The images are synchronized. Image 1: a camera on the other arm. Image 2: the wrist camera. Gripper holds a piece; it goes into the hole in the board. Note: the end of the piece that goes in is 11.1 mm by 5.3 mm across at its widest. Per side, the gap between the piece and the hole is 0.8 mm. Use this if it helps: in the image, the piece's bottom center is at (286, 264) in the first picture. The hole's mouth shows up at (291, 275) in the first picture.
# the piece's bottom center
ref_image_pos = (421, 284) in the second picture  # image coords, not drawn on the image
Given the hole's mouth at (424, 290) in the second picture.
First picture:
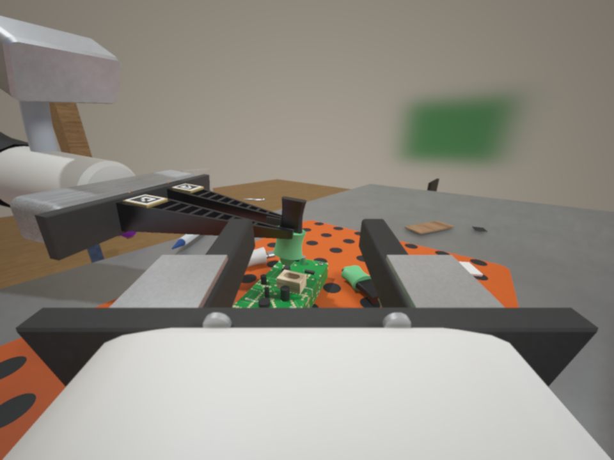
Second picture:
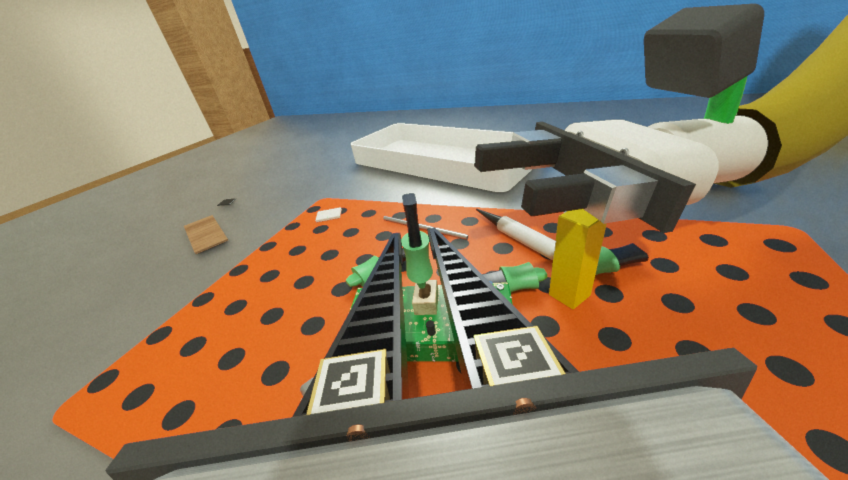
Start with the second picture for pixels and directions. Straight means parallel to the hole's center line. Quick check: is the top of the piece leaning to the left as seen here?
No.
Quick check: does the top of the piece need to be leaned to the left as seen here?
Yes.
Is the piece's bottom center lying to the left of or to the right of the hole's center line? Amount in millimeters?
left, 1.2 mm
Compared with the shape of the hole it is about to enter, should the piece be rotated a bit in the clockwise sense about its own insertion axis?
Yes
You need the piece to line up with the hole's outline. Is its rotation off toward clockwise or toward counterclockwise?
It's off toward counterclockwise.
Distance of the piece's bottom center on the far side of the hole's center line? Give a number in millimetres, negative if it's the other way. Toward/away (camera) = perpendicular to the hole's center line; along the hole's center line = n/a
-4.1
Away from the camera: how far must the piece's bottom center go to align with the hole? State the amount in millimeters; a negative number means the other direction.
4.1
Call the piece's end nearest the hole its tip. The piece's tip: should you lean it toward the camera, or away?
away
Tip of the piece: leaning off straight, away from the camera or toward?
Toward
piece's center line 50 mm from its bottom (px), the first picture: (294, 199)
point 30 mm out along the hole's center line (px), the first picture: (291, 238)
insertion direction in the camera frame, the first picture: [-0.02, 0.94, 0.35]
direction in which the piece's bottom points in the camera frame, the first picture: [-0.13, 0.91, 0.39]
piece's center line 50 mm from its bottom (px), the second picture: (409, 198)
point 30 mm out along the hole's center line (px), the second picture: (417, 248)
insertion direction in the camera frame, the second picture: [0.13, 0.82, 0.56]
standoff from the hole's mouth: 8.7 mm
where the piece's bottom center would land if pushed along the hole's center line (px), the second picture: (423, 296)
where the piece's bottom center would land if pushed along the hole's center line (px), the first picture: (286, 274)
